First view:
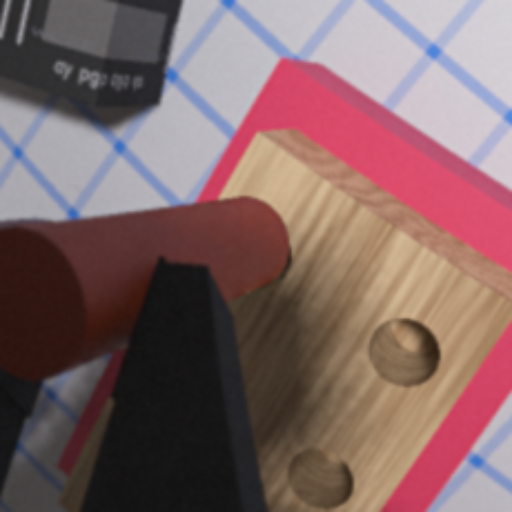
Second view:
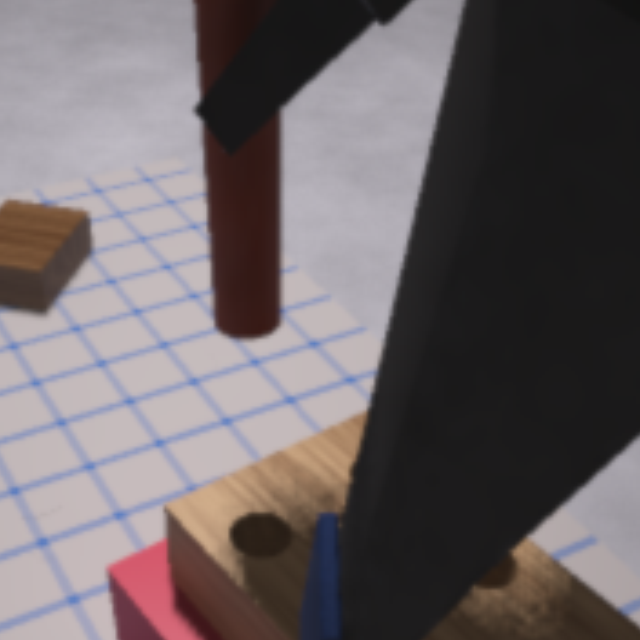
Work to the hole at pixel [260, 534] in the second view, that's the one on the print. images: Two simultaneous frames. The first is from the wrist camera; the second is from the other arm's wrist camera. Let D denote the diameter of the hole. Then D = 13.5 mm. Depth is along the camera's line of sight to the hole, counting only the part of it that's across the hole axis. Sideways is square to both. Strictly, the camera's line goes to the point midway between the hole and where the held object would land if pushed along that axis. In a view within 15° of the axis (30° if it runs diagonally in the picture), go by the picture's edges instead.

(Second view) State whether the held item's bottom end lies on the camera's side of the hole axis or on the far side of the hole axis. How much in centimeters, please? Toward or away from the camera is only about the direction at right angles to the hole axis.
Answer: 1.56 cm to the far side
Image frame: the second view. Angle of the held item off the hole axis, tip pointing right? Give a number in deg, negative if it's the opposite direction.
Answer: 2.9
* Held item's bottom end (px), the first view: [246, 242]
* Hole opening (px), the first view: [258, 252]
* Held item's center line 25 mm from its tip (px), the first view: [166, 265]
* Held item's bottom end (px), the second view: [247, 320]
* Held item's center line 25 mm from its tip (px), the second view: [243, 183]
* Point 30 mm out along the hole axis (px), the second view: [266, 420]
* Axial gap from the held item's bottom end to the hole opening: 4.04 cm
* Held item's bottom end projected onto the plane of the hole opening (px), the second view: [243, 483]
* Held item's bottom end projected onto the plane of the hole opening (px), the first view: [324, 207]
